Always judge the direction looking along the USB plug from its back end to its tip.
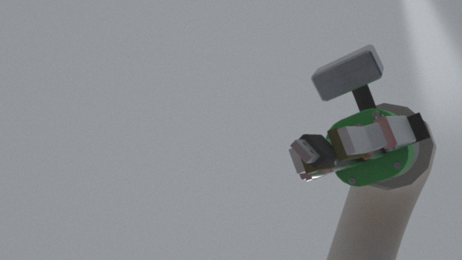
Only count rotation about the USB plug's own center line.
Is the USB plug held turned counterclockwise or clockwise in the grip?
Clockwise
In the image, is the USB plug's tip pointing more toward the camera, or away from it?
Toward
